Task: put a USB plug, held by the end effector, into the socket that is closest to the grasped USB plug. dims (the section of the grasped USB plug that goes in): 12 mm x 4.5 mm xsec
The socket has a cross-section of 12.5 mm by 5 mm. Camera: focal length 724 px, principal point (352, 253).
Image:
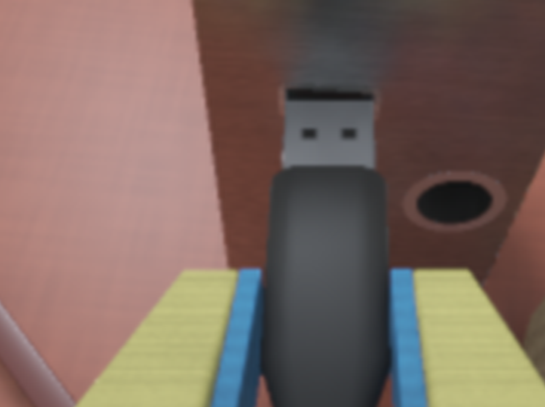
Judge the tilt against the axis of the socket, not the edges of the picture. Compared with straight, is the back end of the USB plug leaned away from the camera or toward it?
Away from the camera
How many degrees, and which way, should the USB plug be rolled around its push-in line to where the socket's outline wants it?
4° clockwise.
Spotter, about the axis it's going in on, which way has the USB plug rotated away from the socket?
Counterclockwise
